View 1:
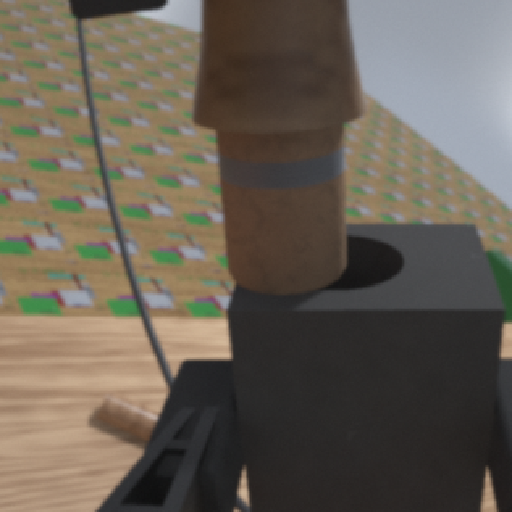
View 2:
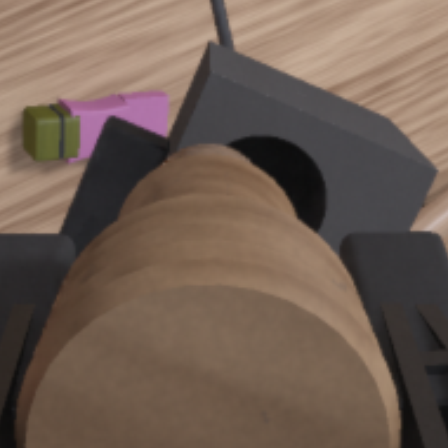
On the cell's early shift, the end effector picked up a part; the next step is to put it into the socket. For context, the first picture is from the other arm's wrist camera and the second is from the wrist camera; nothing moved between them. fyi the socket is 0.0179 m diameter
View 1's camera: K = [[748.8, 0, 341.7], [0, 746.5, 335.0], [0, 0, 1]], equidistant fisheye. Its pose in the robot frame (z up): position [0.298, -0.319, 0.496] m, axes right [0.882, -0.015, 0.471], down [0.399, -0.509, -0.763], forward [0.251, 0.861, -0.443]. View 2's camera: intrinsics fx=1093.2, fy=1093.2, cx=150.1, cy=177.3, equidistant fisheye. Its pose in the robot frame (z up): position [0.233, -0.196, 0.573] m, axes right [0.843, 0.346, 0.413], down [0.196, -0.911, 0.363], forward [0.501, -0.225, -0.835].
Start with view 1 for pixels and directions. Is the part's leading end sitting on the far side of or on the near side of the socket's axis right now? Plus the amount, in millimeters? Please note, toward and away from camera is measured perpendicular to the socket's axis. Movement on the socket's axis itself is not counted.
2.2 mm to the near side
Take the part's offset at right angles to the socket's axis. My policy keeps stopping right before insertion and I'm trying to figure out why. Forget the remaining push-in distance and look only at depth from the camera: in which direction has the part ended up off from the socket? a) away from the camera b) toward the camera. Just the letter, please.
b
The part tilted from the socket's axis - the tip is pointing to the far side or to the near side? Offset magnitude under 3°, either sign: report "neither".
neither
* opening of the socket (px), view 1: (338, 260)
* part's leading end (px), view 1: (287, 268)
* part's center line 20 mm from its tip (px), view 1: (279, 122)
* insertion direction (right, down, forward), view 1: [0.02, 0.86, 0.51]
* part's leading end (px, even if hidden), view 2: (207, 200)
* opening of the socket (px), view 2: (260, 201)
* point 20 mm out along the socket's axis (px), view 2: (268, 242)
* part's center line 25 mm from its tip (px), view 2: (207, 254)
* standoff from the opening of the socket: 0.2 mm
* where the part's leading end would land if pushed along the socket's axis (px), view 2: (207, 200)
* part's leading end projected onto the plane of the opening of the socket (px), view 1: (287, 269)
